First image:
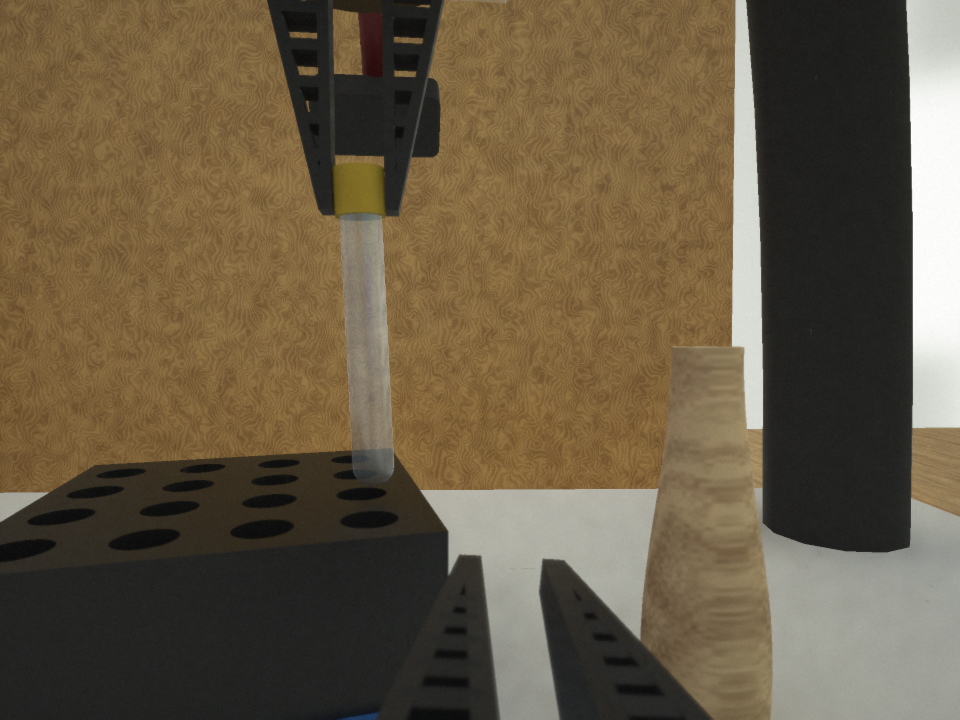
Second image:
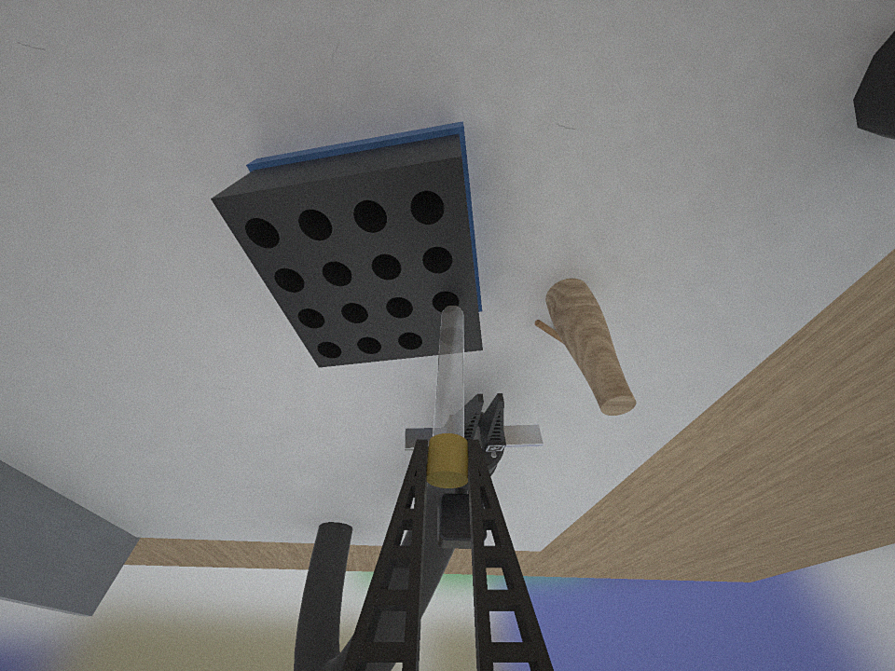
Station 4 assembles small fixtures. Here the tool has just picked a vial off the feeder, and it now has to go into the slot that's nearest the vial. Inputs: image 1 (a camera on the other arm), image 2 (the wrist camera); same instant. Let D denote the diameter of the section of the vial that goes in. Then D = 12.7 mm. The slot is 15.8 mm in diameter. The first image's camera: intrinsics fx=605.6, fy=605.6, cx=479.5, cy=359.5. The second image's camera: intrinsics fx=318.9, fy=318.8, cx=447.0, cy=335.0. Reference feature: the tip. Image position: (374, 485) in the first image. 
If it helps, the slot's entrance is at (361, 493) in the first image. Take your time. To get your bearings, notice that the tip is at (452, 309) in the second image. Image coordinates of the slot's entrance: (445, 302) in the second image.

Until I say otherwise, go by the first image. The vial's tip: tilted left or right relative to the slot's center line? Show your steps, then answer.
Tip at (374, 485)
50 mm back along its center line: (366, 325)
If it were straight, that would be at (372, 325)
The difference has a component of 5.8 px left
At about 3.3 px/mm, that's 5.8 / 3.3 = 1.8 mm
Its back end leans asin(1.8 / 50) = 2° that way, so its tip points right
Answer: right
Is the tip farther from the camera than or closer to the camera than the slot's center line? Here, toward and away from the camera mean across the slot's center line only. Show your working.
The first image: tip at (374, 485), slot at (361, 493)
The second image: tip at (452, 309), slot at (445, 302)
Let g be the gap along the axis, d the offset away from the first image's camera, and s the offset to the right in the first image
s ≈ 4.0 mm
In the first image it looks 2.4 mm out along the axis: 0.97 g + 0.25 d = 2.4
In the second image it looks 4.2 mm out along the axis: 0.6 g - 0.8 d - 0.06 s = 4.2
Solving: g = 3.3 mm, d = -3.1 mm
Answer: closer
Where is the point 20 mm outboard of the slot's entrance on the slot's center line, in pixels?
(360, 431)
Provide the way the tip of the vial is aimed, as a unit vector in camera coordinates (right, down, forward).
[0.04, 1.00, 0.07]
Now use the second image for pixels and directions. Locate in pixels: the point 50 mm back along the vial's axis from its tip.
(450, 377)
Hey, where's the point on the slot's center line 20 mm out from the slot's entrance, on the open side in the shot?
(445, 324)
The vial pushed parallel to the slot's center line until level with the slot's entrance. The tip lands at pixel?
(452, 306)
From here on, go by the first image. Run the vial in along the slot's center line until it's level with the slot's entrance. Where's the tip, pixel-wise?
(374, 495)
